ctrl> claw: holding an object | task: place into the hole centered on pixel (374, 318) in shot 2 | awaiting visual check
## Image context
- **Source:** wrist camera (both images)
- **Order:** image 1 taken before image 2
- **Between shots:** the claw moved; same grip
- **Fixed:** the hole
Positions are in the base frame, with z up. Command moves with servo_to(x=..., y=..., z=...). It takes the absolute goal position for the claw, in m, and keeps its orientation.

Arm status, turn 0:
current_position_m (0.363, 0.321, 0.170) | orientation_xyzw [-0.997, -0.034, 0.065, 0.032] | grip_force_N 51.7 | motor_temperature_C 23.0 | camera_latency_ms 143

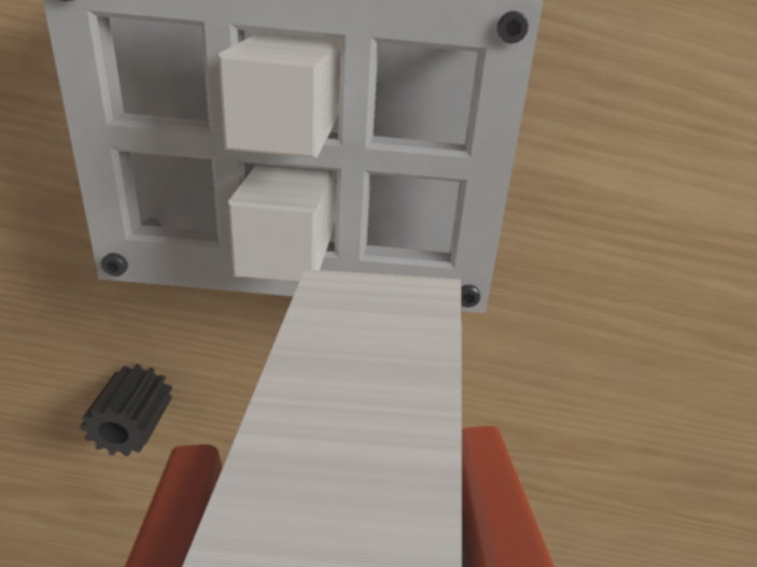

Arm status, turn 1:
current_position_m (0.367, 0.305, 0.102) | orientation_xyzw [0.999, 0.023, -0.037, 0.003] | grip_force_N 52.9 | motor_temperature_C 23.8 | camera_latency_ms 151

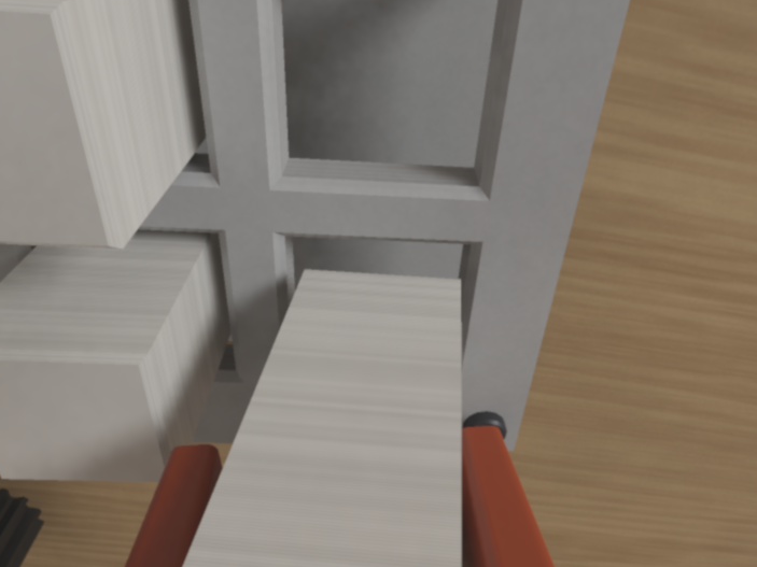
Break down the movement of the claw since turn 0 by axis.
(0.004, -0.016, -0.068)
